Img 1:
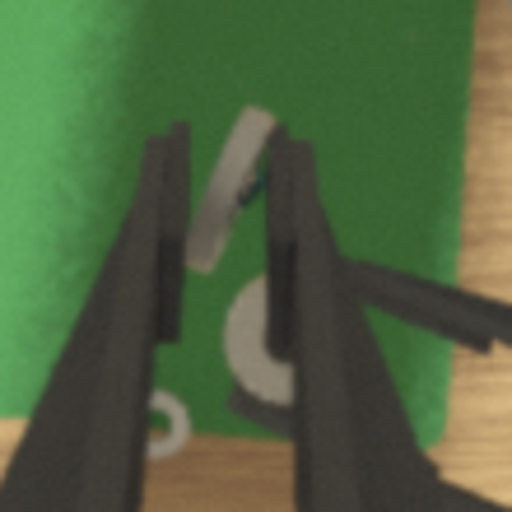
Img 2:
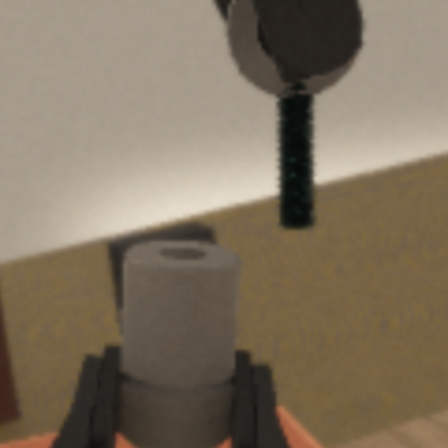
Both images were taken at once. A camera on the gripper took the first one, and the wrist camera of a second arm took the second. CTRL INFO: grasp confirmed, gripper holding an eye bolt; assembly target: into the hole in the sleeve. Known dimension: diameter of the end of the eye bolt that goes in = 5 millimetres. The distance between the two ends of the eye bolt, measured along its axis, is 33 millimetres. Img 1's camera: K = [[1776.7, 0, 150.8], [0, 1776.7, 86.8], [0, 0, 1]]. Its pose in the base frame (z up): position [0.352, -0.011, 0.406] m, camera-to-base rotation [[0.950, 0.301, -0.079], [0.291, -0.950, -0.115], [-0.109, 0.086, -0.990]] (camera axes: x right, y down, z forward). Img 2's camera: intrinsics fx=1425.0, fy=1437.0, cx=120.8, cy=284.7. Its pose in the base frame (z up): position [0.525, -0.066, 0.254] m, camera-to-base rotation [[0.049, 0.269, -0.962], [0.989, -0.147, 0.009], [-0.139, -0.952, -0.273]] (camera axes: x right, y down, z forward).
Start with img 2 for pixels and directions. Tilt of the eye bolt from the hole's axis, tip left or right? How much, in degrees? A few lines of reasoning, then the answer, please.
Tip at [297, 226]
10 mm back along its center line: [295, 147]
If it were straight, that would be at [302, 147]
The difference has a component of 6.8 px left
At about 8.02 px/mm, that's 6.8 / 8.02 = 0.8 mm
Its rear end leans asin(0.8 / 10) = 5° that way, so its tip points right
So: 5 degrees right
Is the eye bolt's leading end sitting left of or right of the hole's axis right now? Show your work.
Tip at [297, 226], hole at [182, 253]
Gap along the axis ≈ 1.4 mm
Pushed straight in, it lands at [296, 237]
Its miss has a component of 112.0 px right
Scale that way ≈ 8.11 px/mm
Offset = 112.0 / 8.11 = 13.8 mm
So: right
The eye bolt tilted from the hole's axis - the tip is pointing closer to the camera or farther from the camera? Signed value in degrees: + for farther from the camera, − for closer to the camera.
-1
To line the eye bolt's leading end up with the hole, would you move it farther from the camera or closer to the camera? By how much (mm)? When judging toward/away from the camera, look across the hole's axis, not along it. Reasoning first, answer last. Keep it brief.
Tip at [297, 226], hole at [182, 253]
Gap along the axis ≈ 1.4 mm
Pushed straight in, it lands at [296, 237]
Its miss has a component of 23.3 px farther from the camera
Scale that way ≈ 1.92 px/mm
Offset = 23.3 / 1.92 = 12.1 mm
So: 12.1 mm closer
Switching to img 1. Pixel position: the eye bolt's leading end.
[244, 181]
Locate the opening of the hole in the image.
[288, 340]
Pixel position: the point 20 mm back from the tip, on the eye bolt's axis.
[231, 188]
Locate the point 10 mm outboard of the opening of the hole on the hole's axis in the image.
[289, 345]
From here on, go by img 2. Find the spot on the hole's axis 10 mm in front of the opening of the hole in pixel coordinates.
[187, 171]
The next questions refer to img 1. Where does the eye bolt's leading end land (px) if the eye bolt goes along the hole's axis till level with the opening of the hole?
[244, 181]
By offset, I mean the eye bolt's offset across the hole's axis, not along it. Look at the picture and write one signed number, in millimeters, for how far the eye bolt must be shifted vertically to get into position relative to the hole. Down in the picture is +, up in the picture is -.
+17.7 mm
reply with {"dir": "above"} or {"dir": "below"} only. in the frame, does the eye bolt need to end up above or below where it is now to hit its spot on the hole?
{"dir": "below"}
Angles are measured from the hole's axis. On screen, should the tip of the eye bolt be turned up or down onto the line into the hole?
down
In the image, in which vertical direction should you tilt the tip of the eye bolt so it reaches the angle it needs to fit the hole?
Down
